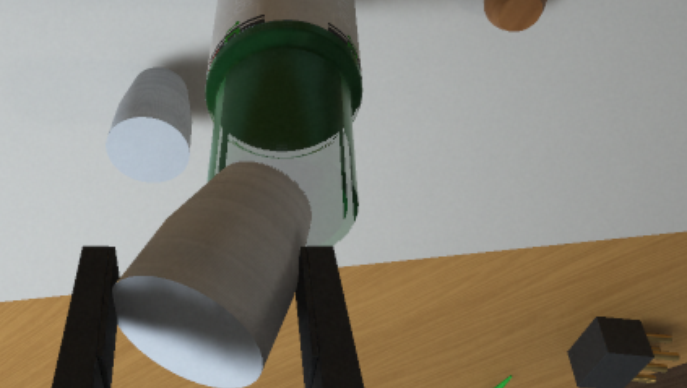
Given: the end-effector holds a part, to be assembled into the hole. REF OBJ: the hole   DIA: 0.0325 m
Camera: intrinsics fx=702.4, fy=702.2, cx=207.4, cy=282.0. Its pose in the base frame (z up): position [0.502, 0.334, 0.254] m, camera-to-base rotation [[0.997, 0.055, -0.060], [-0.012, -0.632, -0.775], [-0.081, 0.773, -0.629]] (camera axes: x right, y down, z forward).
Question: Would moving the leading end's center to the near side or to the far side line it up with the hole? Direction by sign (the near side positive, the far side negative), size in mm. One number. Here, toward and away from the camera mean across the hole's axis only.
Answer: -10

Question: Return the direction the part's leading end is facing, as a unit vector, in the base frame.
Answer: [0.36, 0.02, -0.93]

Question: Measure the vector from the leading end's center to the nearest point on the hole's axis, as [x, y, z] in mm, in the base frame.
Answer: [4.7, -10.1, 0.0]

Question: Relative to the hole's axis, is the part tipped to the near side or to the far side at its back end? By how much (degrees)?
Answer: 0°

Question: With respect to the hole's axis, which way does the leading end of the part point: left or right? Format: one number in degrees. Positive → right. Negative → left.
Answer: 21

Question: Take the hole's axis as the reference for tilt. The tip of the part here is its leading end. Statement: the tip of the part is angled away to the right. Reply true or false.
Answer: true

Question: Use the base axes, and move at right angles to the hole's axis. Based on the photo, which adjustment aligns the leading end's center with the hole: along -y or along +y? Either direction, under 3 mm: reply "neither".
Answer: -y

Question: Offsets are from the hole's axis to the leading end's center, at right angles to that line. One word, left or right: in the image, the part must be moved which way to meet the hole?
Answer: right

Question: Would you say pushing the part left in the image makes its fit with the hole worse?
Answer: Yes
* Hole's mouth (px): (280, 209)
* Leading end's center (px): (262, 203)
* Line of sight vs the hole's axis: 45°
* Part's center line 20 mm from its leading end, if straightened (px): (259, 270)
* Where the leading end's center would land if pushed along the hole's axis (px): (263, 177)
